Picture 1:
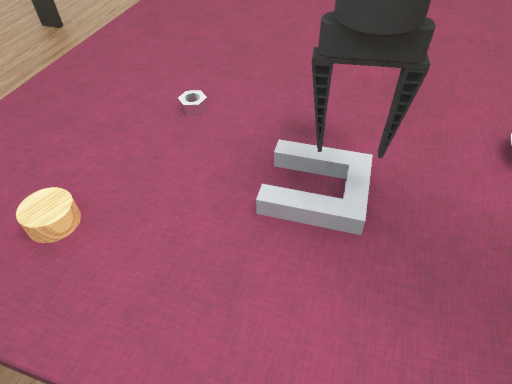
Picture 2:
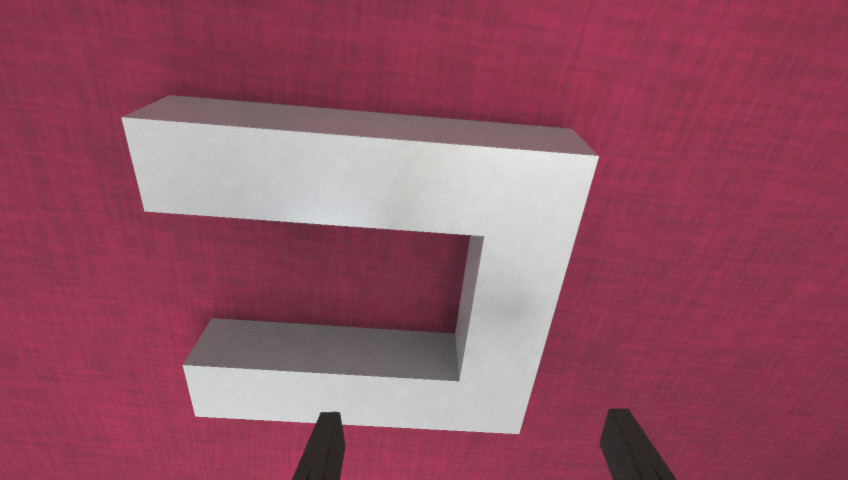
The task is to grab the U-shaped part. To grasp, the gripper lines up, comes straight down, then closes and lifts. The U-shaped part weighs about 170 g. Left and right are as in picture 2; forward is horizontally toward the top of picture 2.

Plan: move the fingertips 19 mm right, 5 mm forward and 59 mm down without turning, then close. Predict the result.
It's held firmly, and lifts cleanly.

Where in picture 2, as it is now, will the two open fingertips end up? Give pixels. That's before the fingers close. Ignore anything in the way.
[424, 269] and [602, 267]

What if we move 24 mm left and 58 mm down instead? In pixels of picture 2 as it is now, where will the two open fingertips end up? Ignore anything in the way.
[300, 282] and [475, 280]

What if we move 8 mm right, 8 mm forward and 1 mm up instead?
[377, 409] and [649, 406]
